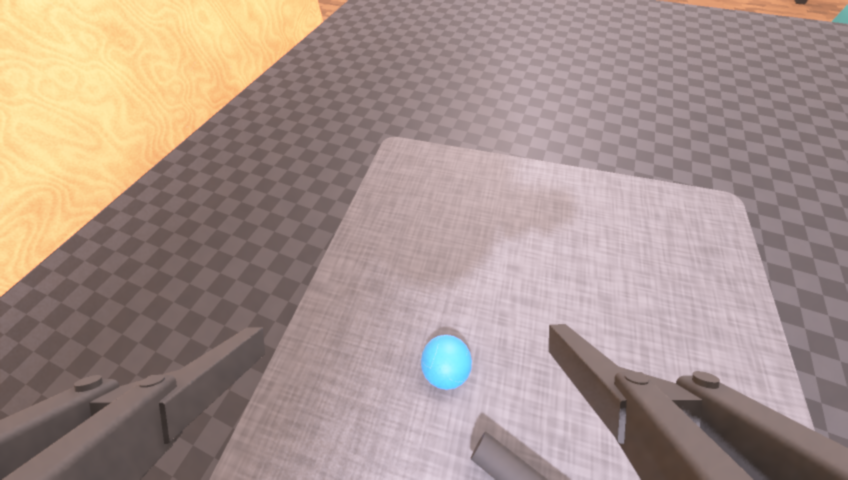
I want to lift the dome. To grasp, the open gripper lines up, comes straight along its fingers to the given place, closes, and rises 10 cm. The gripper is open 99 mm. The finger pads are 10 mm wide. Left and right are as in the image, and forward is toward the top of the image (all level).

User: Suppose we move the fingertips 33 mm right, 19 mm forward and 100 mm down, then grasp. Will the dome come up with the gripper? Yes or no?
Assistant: Yes
